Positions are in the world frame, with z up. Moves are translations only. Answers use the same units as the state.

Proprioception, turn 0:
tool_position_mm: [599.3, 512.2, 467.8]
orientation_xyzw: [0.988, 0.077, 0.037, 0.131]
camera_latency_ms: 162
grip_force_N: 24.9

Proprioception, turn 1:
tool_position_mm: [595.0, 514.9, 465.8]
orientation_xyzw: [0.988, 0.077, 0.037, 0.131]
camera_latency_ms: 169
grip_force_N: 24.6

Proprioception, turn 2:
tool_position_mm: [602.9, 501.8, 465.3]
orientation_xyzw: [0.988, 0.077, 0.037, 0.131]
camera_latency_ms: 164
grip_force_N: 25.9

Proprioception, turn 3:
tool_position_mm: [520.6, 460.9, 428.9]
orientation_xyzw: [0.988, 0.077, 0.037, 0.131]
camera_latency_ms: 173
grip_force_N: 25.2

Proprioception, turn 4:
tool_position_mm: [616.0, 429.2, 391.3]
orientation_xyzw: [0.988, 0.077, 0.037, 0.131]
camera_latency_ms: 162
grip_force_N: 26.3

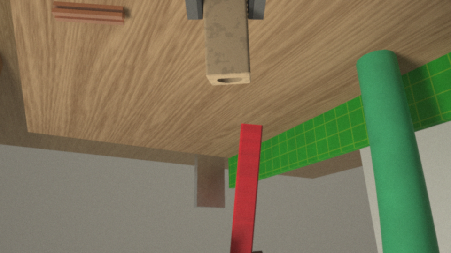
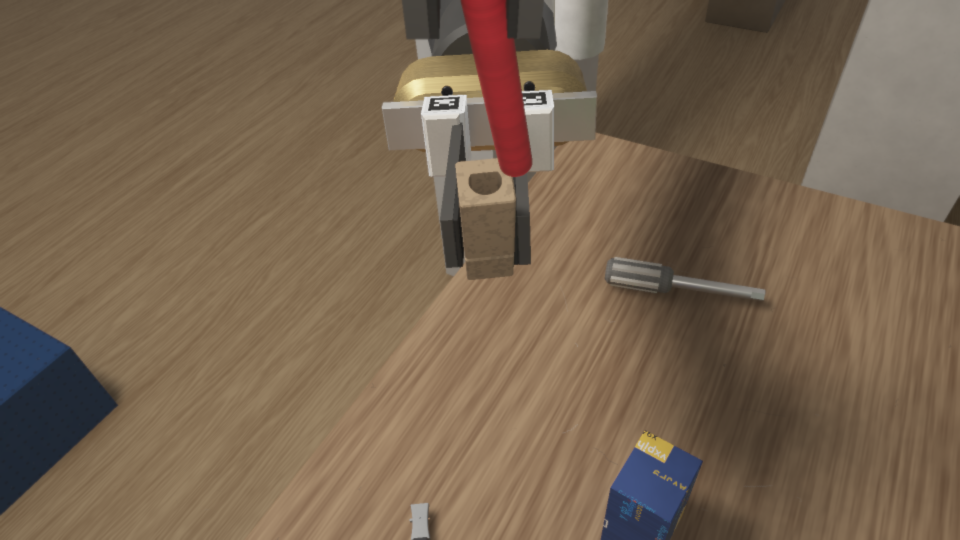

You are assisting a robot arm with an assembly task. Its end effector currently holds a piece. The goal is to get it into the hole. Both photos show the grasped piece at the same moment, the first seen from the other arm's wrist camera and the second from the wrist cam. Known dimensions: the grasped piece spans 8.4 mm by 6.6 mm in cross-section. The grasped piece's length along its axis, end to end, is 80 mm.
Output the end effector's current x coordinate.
616.0 mm
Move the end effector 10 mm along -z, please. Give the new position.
[616.0, 429.2, 381.3]
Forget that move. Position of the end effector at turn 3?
[520.6, 460.9, 428.9]
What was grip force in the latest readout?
26.3 N
